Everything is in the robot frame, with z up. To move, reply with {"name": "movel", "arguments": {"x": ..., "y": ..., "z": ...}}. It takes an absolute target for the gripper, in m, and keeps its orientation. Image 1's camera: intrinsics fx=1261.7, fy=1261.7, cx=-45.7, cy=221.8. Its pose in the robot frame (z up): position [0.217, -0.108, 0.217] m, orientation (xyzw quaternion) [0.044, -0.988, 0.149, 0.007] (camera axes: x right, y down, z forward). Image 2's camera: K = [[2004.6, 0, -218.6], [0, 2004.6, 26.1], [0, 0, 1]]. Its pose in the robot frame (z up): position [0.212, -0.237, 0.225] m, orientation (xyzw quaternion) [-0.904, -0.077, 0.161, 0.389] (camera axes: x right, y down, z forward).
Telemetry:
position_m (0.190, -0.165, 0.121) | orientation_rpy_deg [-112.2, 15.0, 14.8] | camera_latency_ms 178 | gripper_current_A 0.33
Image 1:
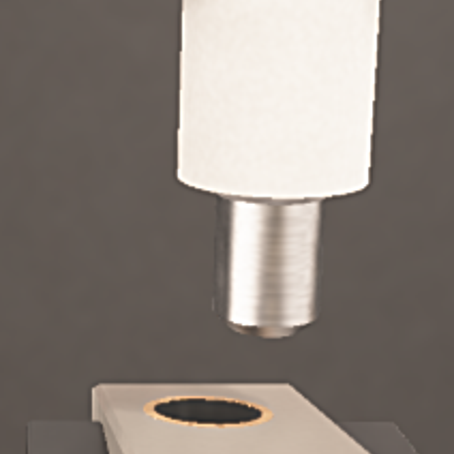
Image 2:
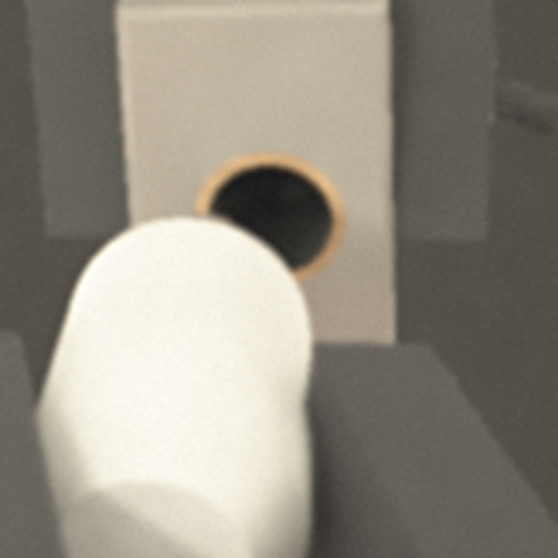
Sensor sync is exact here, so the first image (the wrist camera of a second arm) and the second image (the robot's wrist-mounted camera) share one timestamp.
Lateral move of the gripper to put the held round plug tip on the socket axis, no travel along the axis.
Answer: {"name": "movel", "arguments": {"x": 0.195, "y": -0.165, "z": 0.121}}

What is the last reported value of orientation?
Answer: [-112.2, 15.0, 14.8]
